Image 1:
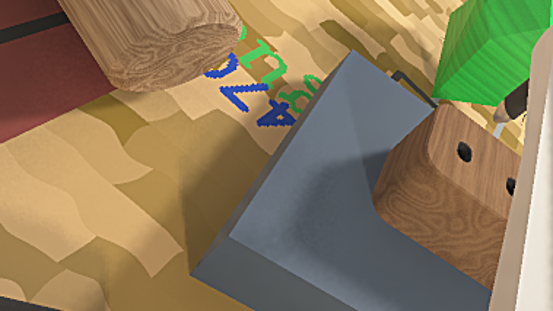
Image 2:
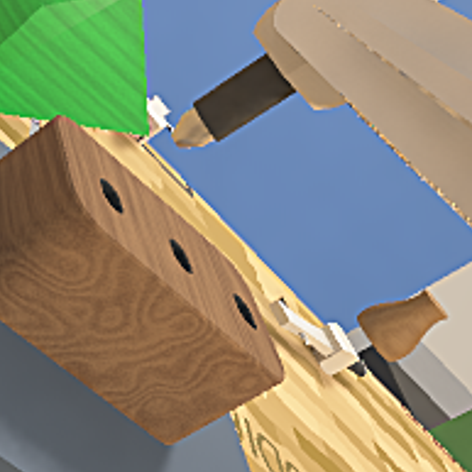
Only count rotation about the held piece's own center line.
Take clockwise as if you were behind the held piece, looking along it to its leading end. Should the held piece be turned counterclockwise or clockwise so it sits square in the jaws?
clockwise

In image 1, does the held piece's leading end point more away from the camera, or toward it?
away

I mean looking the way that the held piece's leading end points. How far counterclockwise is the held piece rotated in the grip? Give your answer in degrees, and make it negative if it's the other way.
17
